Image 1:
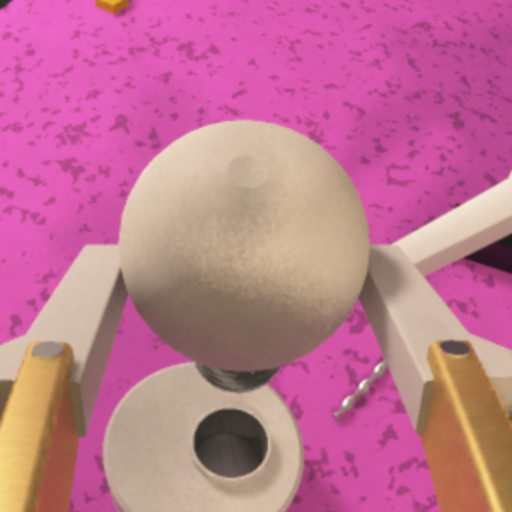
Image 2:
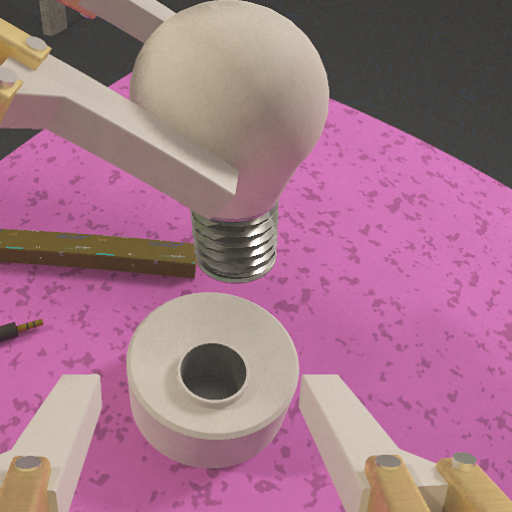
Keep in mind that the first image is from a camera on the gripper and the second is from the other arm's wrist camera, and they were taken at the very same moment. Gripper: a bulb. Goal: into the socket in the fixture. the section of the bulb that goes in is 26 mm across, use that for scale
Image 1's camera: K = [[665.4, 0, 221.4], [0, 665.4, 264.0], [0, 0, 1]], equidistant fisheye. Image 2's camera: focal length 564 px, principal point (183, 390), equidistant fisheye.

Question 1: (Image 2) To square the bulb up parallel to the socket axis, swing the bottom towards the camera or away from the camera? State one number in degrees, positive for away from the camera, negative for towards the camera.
4

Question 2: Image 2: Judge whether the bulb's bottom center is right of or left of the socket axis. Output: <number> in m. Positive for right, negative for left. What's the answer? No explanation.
0.0020

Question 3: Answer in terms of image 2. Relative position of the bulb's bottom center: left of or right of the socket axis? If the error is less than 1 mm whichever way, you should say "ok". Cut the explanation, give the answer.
Right

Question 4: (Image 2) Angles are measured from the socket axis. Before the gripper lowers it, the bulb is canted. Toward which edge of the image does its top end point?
Left

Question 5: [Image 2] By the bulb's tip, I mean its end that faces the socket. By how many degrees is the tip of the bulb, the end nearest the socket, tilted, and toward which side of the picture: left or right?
8° to the right

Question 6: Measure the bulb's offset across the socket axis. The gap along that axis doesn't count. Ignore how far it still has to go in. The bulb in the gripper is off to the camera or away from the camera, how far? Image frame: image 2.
Away from the camera, 3.2 mm.

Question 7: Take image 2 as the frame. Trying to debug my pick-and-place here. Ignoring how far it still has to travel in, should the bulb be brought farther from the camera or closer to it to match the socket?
Closer
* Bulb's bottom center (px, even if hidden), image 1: (238, 350)
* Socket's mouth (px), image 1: (231, 442)
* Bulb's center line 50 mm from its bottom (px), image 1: (243, 261)
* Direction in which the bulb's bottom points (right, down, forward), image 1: [0.00, 0.48, 0.88]
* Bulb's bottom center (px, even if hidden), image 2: (236, 257)
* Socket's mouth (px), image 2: (213, 370)
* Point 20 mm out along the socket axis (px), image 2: (217, 343)
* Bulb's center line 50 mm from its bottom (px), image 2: (230, 116)
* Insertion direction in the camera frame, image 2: [-0.03, 0.49, 0.87]
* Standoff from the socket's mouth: 0.0641 m
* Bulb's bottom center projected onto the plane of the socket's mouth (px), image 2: (219, 364)
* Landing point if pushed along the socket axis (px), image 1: (221, 437)

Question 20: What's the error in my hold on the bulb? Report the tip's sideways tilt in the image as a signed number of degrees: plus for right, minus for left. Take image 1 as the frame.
2°

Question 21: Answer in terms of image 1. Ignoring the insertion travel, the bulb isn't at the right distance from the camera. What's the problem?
It's too far from the camera.
